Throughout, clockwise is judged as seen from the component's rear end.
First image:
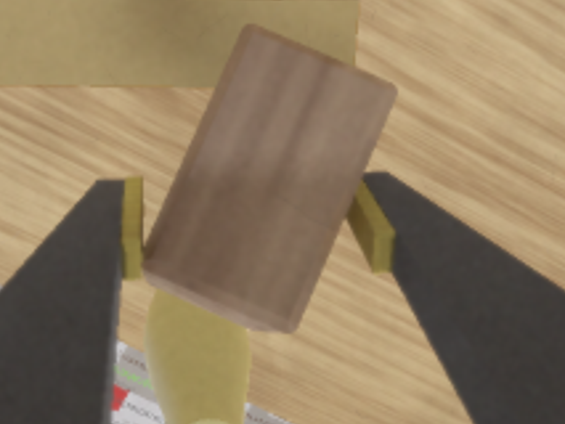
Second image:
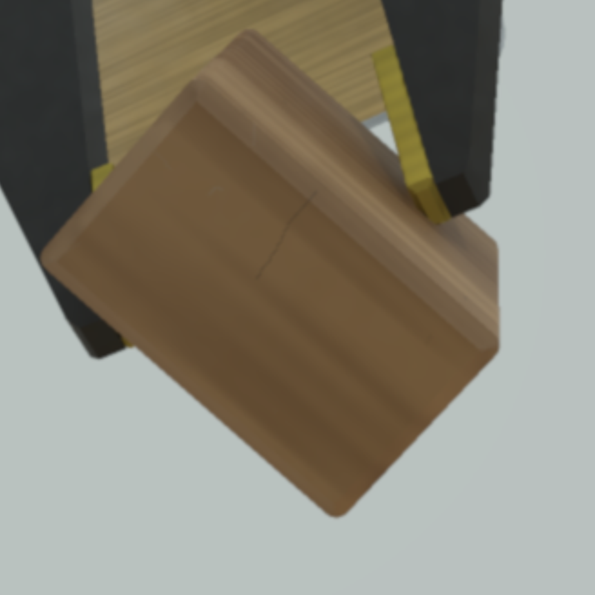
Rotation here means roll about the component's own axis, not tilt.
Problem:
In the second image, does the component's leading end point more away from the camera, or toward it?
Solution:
toward

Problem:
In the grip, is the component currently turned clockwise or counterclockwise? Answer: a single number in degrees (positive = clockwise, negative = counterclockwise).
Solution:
26

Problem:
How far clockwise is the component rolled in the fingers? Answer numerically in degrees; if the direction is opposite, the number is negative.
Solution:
26
